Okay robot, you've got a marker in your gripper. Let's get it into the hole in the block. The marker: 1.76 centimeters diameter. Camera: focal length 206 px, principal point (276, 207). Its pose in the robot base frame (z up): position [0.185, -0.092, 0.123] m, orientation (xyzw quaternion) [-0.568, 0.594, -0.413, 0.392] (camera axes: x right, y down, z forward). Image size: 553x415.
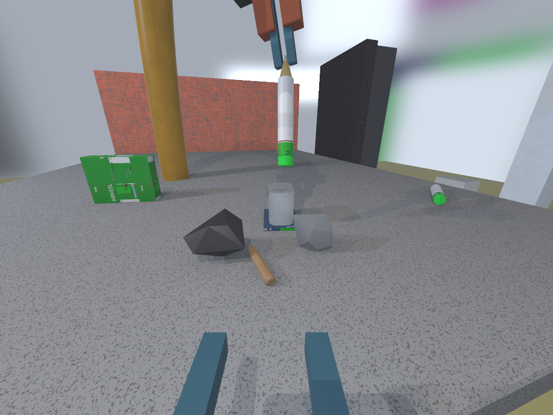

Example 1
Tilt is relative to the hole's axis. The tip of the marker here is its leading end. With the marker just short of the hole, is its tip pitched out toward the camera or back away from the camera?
Out toward the camera
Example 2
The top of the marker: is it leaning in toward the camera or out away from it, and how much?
Out away from the camera, 13.4 degrees
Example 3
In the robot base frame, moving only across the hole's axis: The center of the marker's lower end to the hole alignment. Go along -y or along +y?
+y
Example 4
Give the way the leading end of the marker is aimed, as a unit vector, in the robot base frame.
[-0.23, 0.01, -0.97]
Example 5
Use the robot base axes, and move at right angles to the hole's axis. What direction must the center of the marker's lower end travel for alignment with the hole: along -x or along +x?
+x
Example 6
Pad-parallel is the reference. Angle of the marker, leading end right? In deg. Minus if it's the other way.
-6.3
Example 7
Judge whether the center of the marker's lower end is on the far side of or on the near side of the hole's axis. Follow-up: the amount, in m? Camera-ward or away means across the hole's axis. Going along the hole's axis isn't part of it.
Hard to tell from this view: somewhere between 0.0270 m to the near side and 0.0070 m to the near side. I'd look again from closer, or from another side.
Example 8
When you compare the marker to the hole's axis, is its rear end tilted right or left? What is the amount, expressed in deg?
0.7° left
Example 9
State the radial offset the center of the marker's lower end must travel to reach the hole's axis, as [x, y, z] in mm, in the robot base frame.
[23.8, 4.5, 0.0]
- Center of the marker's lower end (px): (285, 166)
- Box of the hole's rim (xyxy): [273, 187, 286, 191]
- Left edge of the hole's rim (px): (273, 189)
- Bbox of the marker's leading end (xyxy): [278, 165, 292, 166]
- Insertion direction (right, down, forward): [0.00, 0.94, 0.35]
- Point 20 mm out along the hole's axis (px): (280, 174)
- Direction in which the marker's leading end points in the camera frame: [0.00, 0.99, 0.12]
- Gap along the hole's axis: 0.0343 m
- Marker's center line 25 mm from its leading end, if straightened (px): (285, 143)
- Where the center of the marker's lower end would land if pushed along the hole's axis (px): (285, 194)
